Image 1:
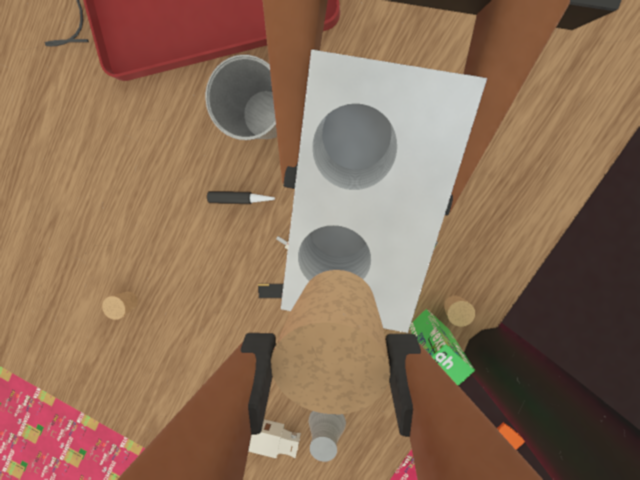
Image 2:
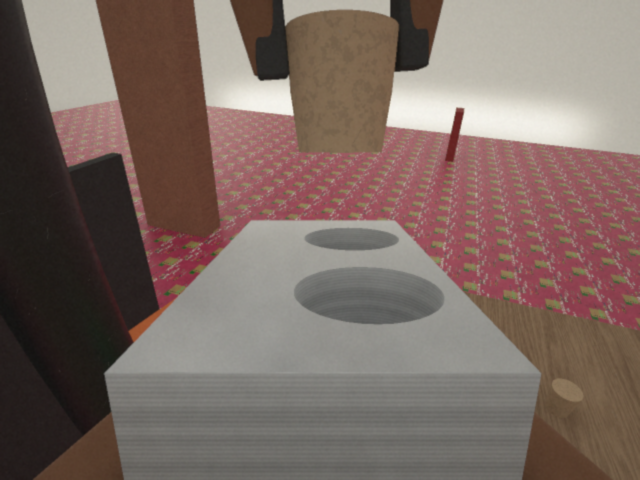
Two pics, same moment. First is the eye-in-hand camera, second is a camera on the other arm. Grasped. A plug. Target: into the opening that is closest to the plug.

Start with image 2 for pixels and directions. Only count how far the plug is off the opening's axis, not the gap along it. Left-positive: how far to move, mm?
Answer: -3 mm
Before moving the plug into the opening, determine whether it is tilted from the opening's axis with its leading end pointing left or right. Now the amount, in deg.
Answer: 0°
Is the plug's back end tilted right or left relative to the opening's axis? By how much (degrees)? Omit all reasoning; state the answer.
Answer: 0°
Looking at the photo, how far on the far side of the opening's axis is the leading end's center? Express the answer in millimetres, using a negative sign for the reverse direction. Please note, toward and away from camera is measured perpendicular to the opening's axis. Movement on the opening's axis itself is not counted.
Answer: 2
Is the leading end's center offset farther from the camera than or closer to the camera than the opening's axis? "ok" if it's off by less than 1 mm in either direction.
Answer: Farther
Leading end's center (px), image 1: (337, 302)
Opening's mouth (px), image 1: (334, 259)
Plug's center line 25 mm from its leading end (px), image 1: (330, 360)
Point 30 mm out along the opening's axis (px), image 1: (325, 308)
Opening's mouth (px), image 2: (351, 237)
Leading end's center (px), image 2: (340, 152)
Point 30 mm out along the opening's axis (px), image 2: (353, 120)
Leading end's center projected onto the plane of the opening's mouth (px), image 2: (339, 235)
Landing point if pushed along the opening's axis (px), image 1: (342, 266)
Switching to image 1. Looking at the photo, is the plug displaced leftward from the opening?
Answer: No
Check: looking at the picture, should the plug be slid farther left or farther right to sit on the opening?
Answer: Farther left
